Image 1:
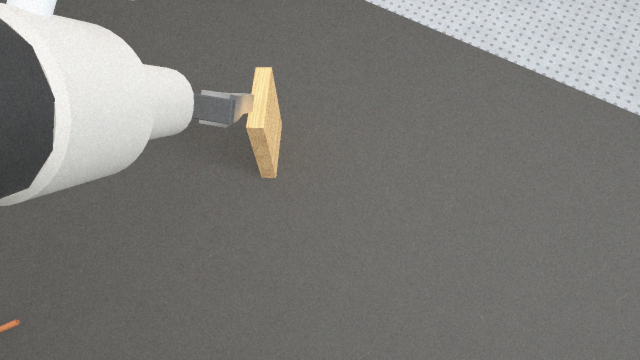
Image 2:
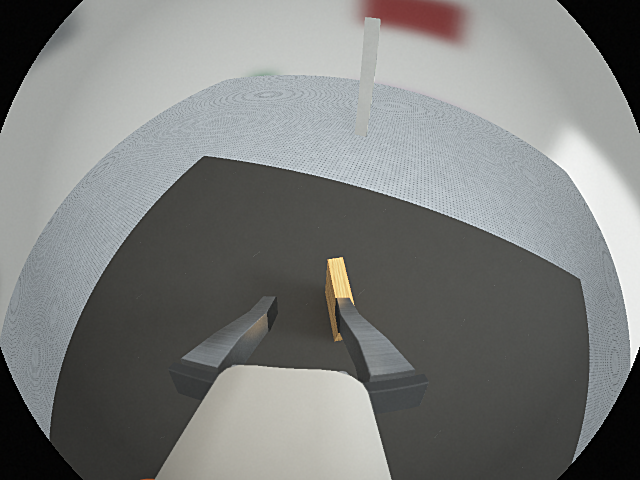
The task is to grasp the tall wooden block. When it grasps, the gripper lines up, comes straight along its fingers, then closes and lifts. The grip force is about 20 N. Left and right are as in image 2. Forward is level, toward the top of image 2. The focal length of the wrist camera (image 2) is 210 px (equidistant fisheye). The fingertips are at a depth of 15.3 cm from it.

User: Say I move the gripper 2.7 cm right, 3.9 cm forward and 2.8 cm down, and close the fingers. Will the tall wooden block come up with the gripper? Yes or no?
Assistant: Yes
